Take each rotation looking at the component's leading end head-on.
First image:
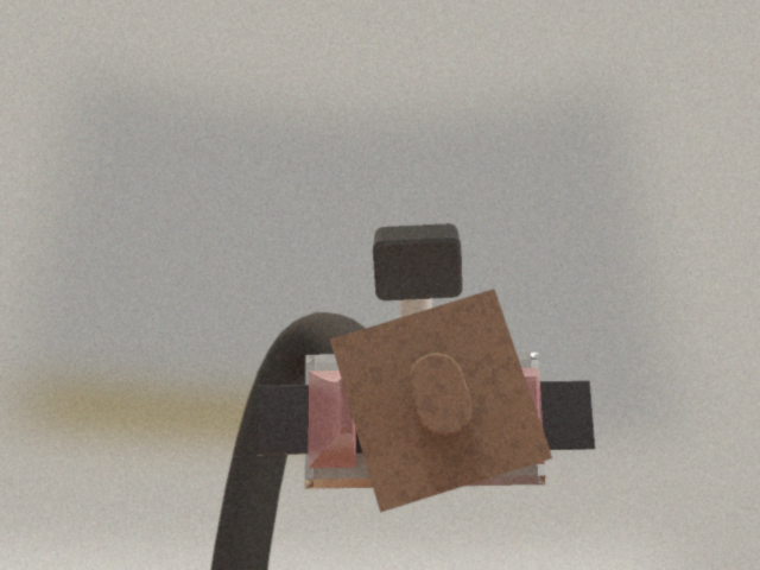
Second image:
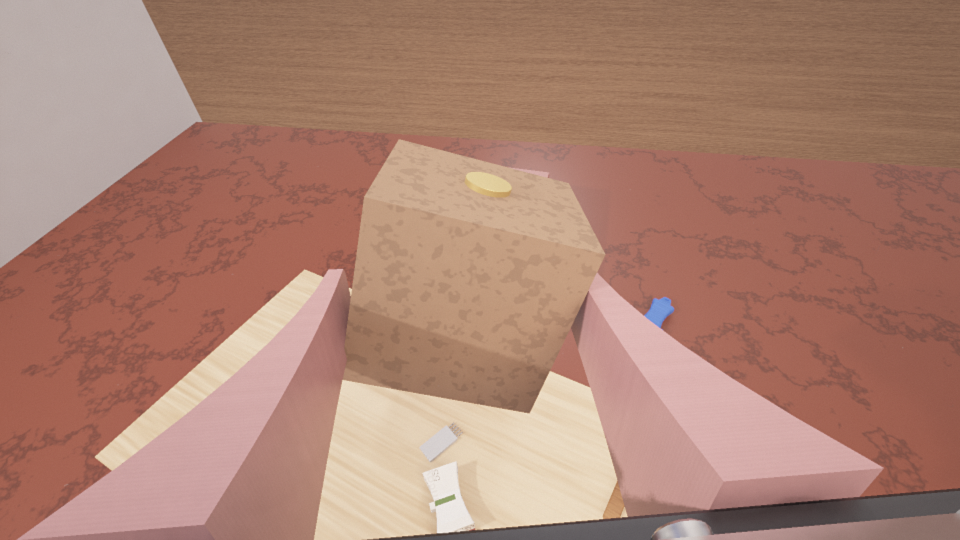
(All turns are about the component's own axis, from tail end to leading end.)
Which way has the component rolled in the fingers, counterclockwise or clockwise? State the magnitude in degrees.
16 degrees counterclockwise
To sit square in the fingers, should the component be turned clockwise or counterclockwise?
Clockwise
